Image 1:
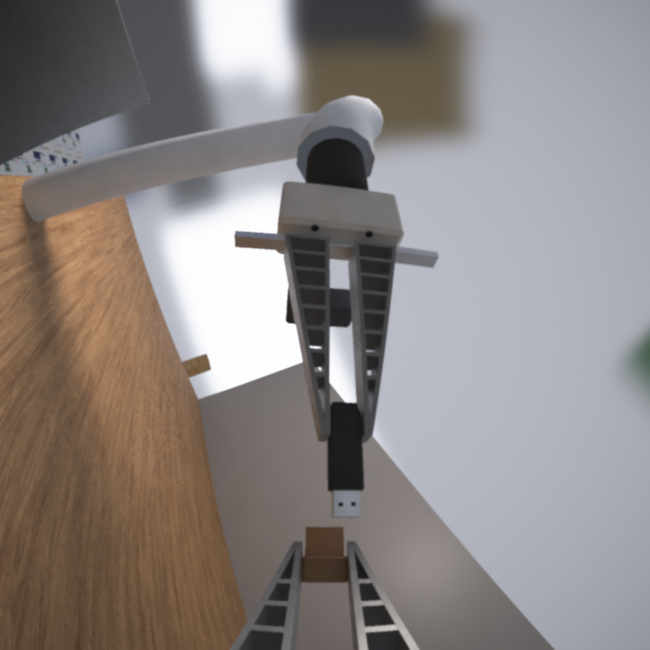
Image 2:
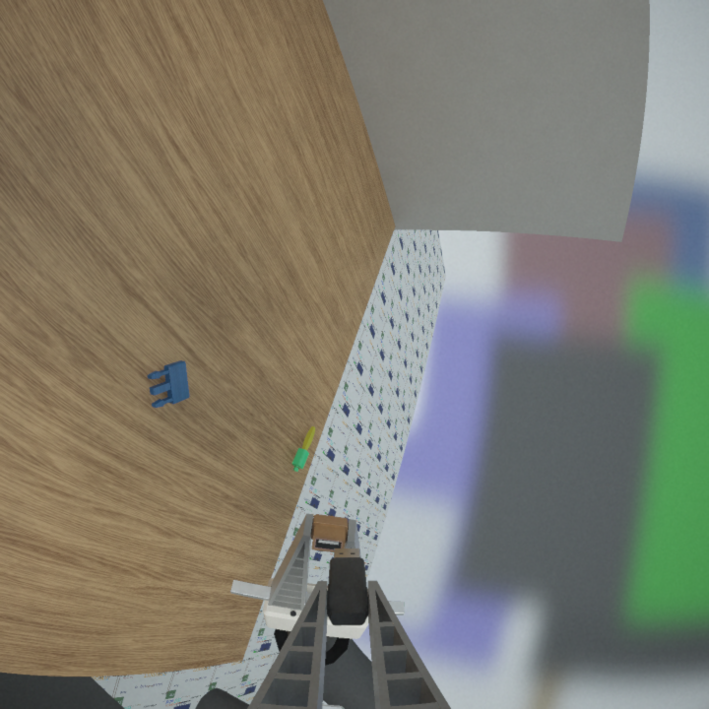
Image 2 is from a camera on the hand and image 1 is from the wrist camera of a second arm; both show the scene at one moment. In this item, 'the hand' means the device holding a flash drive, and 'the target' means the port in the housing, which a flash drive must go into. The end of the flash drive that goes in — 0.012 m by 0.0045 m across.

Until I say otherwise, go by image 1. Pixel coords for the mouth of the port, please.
[324, 527]
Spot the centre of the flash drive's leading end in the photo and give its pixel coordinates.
[346, 517]
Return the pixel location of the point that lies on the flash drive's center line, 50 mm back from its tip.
[344, 411]
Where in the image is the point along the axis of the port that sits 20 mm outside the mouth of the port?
[324, 482]
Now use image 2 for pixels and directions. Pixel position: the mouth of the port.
[328, 544]
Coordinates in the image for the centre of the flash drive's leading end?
[346, 552]
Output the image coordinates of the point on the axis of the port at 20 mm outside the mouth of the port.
[326, 565]
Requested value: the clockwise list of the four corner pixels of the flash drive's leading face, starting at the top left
[334, 548], [359, 547], [359, 555], [334, 556]
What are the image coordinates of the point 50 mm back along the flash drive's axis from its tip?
[347, 614]
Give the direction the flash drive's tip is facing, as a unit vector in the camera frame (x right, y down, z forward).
[-0.02, 0.00, 1.00]
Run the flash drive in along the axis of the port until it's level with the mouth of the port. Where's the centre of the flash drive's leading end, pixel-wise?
[346, 548]
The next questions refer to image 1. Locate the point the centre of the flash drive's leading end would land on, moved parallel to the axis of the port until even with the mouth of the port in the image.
[346, 527]
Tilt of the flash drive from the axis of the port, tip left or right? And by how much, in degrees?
0°
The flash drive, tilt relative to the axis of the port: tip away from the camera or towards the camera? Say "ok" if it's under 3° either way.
ok
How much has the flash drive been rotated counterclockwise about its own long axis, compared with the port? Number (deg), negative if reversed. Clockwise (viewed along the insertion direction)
8
